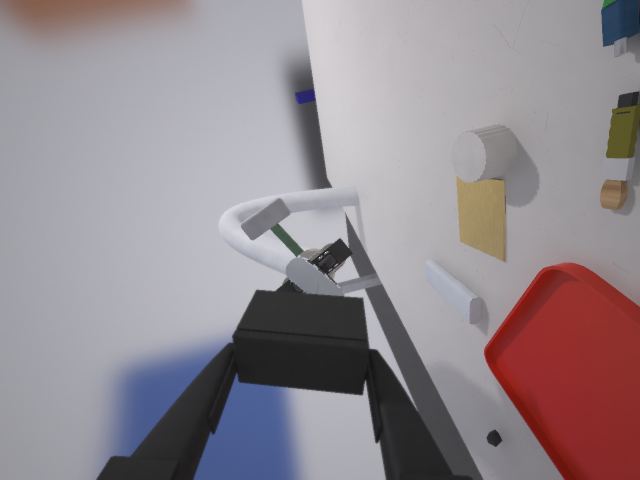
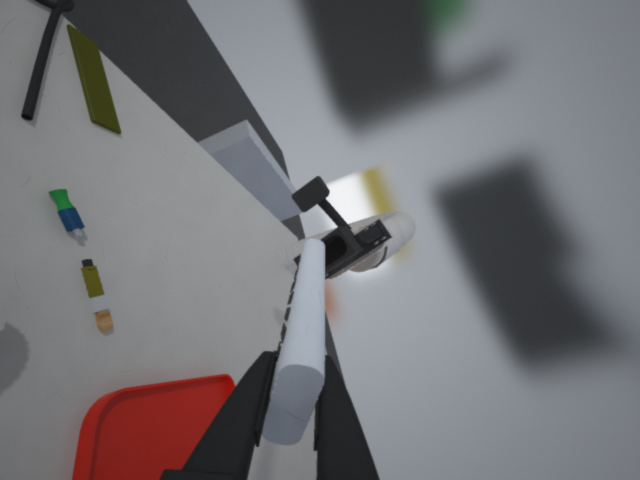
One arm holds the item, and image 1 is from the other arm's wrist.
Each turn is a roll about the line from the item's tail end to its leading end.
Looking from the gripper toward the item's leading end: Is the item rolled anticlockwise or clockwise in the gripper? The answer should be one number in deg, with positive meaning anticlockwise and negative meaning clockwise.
-12

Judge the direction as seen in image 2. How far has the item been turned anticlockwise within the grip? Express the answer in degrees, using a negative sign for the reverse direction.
-12
